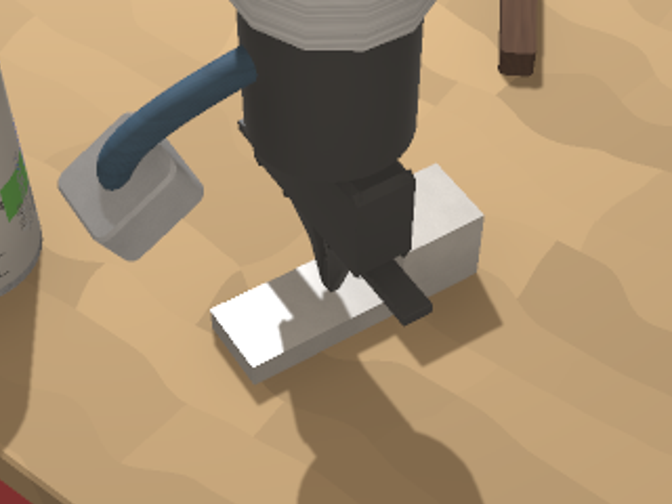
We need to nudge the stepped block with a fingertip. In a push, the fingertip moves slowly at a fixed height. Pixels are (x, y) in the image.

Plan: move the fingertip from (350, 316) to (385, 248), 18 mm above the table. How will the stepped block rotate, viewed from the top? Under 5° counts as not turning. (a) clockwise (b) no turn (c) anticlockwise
b
